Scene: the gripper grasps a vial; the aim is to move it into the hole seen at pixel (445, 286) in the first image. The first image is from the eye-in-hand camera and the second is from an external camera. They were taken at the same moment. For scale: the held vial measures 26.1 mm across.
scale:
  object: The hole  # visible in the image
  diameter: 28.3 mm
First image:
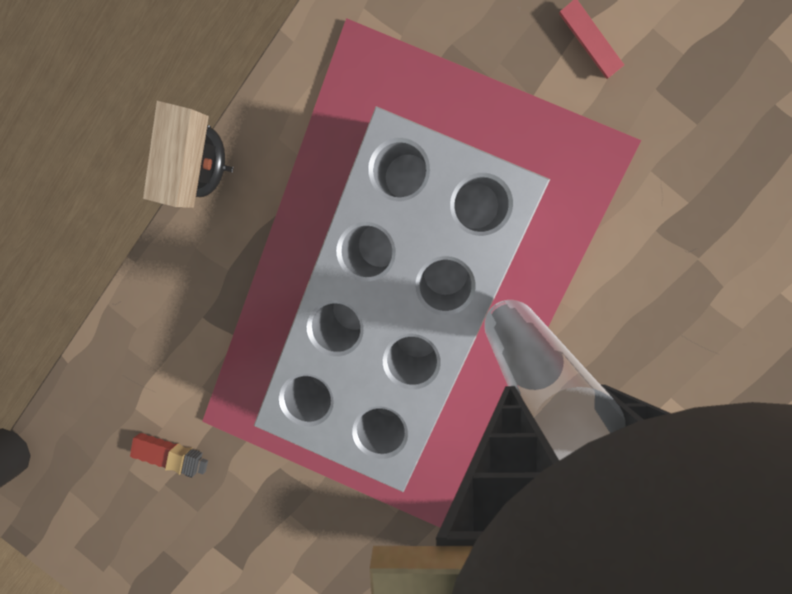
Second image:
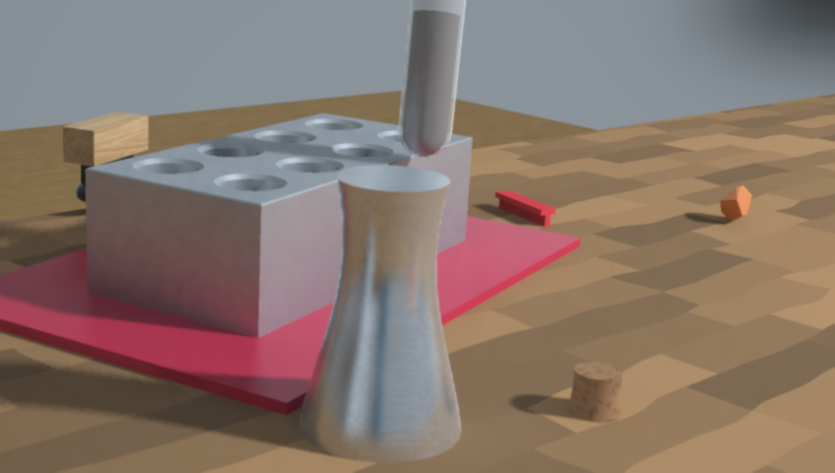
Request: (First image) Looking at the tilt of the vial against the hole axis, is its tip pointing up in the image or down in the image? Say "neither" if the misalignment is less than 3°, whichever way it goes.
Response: neither
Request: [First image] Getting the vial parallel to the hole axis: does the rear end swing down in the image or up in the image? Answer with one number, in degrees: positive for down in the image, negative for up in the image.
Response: -2
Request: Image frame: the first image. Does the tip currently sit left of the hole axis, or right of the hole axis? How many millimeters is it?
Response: 32.6 mm right
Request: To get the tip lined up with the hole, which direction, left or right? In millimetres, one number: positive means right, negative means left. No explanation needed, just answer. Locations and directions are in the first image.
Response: -32.6
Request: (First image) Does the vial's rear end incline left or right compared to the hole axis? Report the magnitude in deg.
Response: 2° right
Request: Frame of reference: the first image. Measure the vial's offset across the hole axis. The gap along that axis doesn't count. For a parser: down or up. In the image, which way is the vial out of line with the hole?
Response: down
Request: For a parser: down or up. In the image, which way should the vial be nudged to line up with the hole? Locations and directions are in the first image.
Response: up
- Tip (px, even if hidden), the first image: (506, 319)
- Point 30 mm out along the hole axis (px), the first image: (445, 295)
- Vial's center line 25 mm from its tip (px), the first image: (514, 332)
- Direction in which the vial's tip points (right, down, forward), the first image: [0.06, -0.21, 0.98]
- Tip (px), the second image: (422, 156)
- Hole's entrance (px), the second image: (361, 149)
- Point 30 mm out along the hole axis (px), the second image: (364, 90)
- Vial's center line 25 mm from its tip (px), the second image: (427, 106)
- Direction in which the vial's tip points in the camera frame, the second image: [-0.09, 0.94, 0.32]
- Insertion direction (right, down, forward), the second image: [-0.06, 0.96, 0.28]
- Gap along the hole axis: 2.7 mm
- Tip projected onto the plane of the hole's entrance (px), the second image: (422, 161)
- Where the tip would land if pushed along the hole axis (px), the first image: (505, 318)
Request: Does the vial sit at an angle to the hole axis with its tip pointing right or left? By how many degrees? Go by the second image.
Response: 2° left
